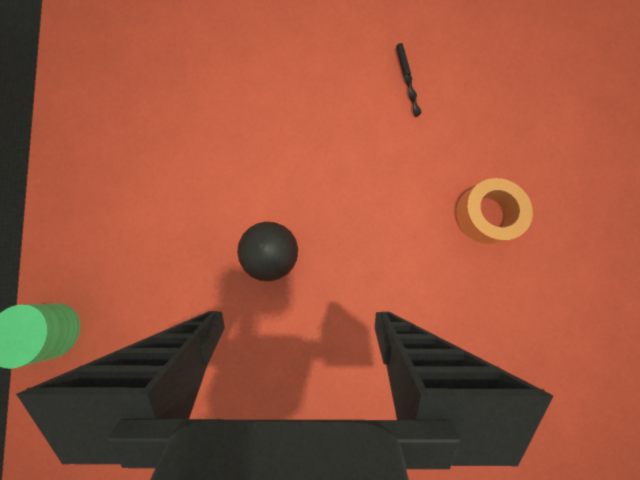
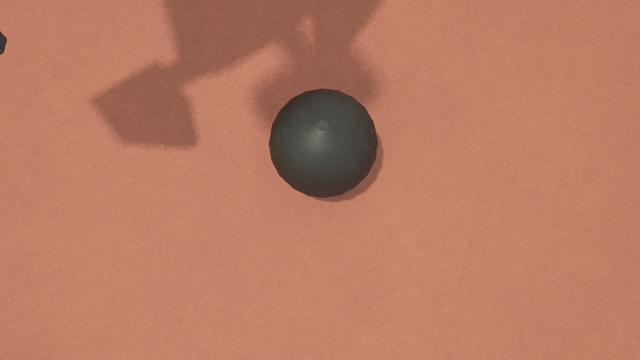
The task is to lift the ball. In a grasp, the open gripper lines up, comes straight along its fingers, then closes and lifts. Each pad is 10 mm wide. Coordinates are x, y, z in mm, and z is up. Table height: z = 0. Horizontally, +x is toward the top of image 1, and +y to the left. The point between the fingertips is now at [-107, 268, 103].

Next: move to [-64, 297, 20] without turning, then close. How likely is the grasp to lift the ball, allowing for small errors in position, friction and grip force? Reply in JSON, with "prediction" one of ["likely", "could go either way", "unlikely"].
{"prediction": "likely"}
